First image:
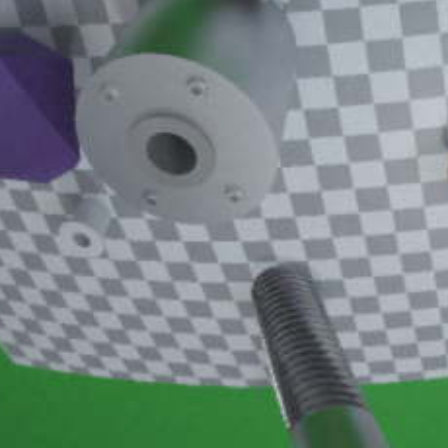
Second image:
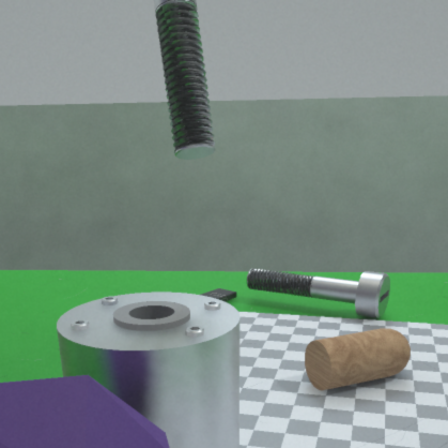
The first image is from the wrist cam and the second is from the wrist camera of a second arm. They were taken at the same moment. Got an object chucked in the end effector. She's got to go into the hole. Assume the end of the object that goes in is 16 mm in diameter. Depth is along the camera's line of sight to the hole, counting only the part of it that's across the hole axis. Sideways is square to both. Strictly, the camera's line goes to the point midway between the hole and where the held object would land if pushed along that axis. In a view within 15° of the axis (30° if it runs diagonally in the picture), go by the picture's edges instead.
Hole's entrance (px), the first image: (171, 154)
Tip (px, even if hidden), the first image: (282, 289)
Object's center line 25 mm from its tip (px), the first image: (303, 351)
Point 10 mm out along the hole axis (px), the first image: (163, 174)
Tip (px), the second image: (195, 153)
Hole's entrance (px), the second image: (151, 312)
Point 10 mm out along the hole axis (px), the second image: (150, 284)
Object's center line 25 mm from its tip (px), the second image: (186, 84)
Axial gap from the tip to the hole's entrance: 50 mm
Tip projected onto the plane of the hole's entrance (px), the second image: (198, 284)
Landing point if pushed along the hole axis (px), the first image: (298, 166)

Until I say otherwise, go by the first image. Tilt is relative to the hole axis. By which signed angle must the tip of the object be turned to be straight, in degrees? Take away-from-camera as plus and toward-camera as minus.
-18.2°

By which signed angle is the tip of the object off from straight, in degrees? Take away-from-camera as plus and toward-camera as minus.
+18.2°

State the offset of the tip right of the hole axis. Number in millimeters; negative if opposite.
38

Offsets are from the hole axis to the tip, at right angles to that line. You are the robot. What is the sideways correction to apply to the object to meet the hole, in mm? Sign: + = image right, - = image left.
-38 mm

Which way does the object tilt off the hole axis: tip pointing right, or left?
Left

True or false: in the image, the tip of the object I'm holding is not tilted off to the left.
False

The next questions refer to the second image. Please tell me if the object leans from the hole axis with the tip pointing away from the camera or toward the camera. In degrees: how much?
20.3° toward

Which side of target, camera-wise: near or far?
Far.
